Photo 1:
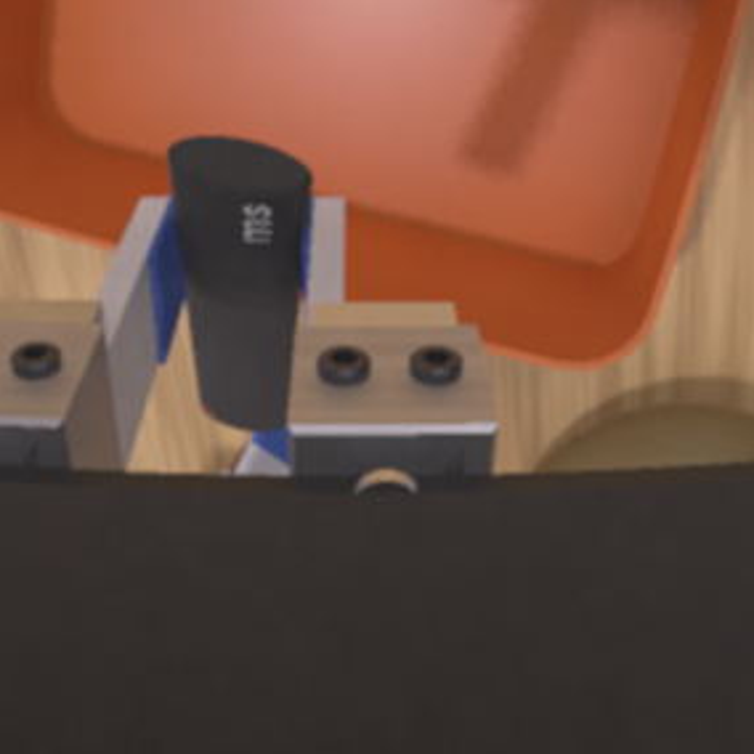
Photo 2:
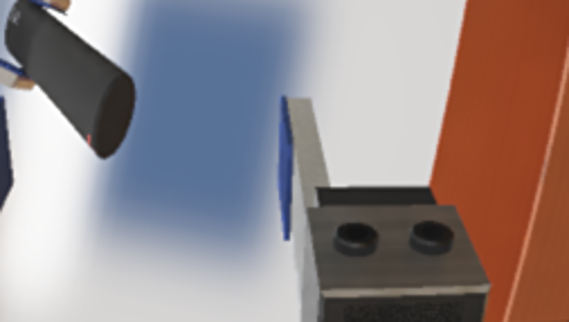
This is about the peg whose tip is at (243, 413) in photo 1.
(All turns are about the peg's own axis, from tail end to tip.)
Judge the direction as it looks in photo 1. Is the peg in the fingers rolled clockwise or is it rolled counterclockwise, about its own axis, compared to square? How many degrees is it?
clockwise, 11 degrees
